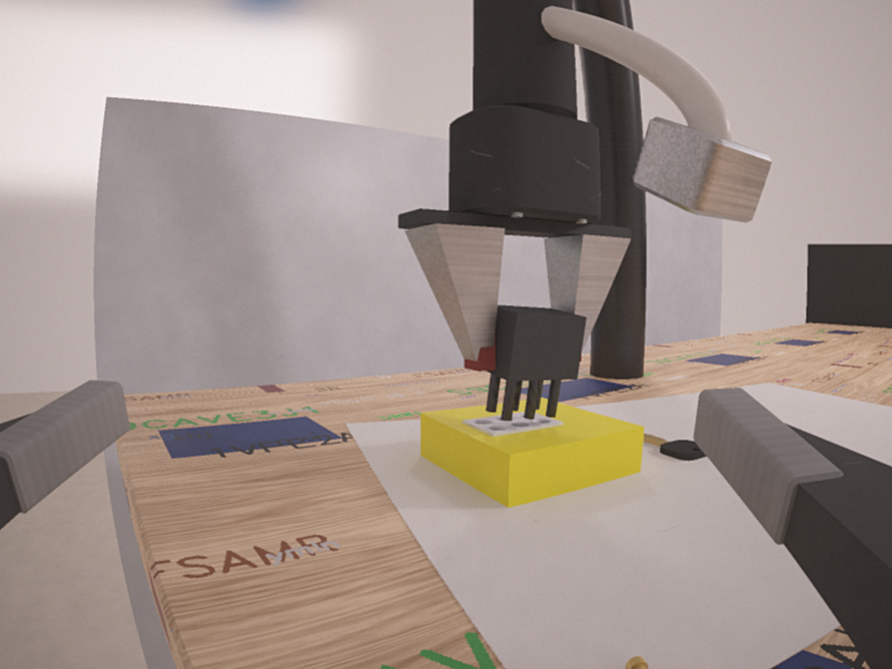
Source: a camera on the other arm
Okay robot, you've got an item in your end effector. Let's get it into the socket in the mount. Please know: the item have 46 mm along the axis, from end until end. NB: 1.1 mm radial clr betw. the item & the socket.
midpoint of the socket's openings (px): (512, 421)
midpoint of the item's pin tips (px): (521, 413)
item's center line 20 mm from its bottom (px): (527, 369)
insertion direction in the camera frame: [-0.02, 1.00, 0.04]
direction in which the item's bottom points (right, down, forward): [-0.12, 0.99, 0.09]
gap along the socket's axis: 4.8 mm
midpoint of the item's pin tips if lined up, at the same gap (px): (513, 411)

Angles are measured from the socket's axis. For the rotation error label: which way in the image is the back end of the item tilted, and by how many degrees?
Right, 6°

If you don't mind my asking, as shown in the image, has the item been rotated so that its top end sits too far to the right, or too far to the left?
Its top end sits 6° too far to the right.

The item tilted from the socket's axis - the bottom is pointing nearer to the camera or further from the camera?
further

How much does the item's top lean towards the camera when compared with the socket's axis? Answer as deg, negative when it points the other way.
2

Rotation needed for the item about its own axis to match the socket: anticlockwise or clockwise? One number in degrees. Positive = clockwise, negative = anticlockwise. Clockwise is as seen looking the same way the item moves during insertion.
0
